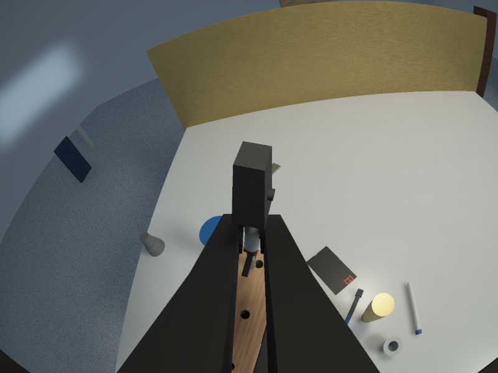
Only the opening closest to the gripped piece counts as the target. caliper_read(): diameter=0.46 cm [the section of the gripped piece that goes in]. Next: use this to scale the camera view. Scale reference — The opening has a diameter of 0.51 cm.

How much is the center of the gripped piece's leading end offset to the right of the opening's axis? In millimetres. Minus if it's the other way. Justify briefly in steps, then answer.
Tip at (251, 265), opening at (258, 264)
Gap along the axis ≈ 0.2 mm
Pushed straight in, it lands at (251, 265)
Its miss has a component of 7.2 px left
Scale that way ≈ 1.78 px/mm
Offset = 7.2 / 1.78 = 4.0 mm
Answer: -4.0
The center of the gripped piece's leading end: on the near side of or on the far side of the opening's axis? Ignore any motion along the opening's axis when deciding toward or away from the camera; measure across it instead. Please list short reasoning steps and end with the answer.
Tip at (251, 265), opening at (258, 264)
Gap along the axis ≈ 0.2 mm
Pushed straight in, it lands at (251, 265)
Its miss has a component of 1.9 px to the near side
Scale that way ≈ 1.67 px/mm
Offset = 1.9 / 1.67 = 1.1 mm
Answer: Near side
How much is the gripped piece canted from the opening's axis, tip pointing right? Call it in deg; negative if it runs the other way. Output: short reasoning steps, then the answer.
Tip at (251, 265)
50 mm back along its center line: (252, 224)
If it were straight, that would be at (252, 224)
The difference has a component of 0.0 px left
At about 2.73 px/mm, that's 0.0 / 2.73 = 0.0 mm
Its back end leans asin(0.0 / 50) = 0° that way
Answer: 0
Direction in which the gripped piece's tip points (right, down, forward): [0.01, 0.60, 0.80]
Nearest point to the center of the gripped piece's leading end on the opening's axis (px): (258, 264)
